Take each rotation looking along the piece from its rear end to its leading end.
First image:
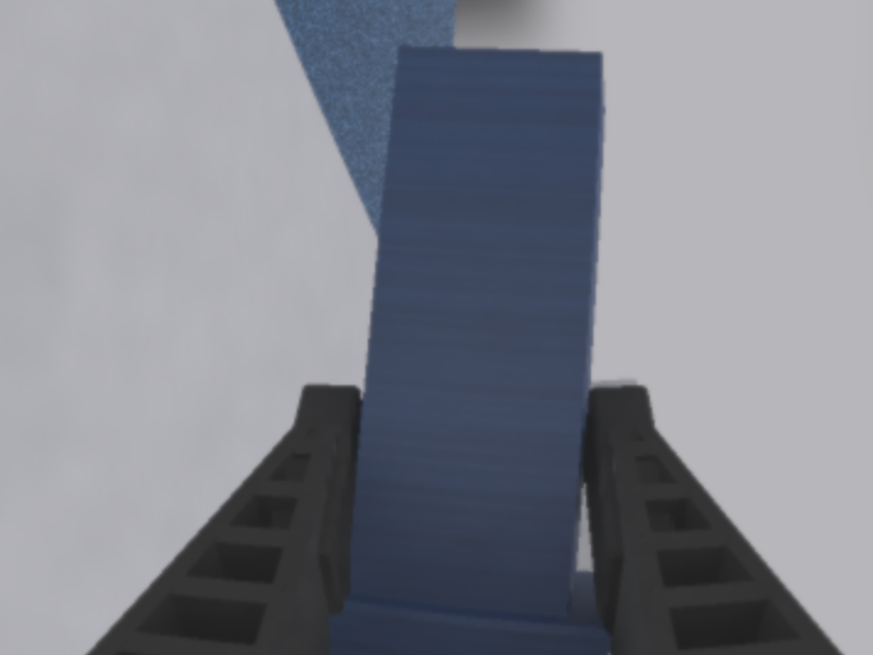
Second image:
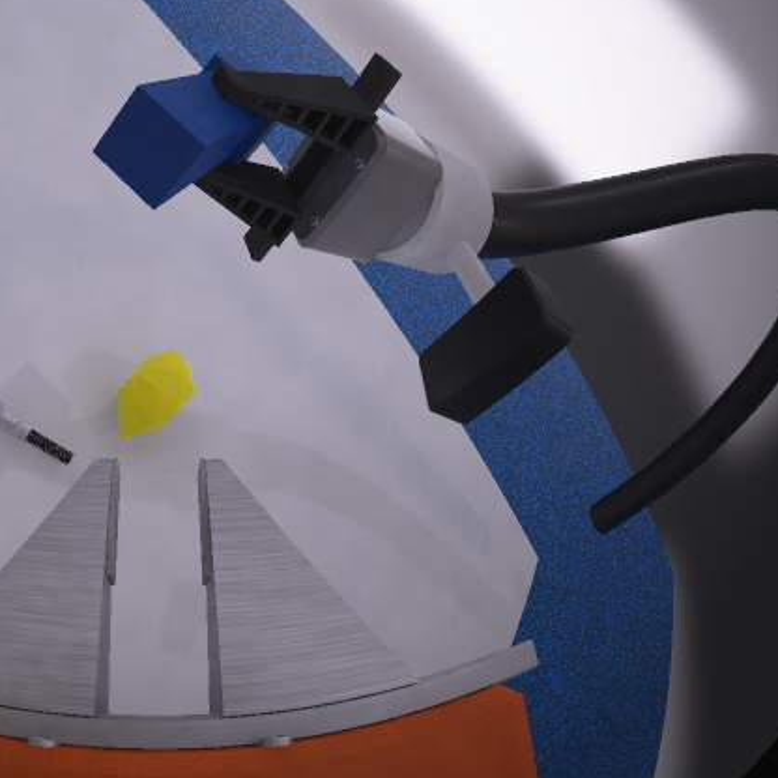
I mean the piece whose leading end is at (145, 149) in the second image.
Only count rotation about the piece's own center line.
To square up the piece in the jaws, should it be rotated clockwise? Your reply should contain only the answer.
yes
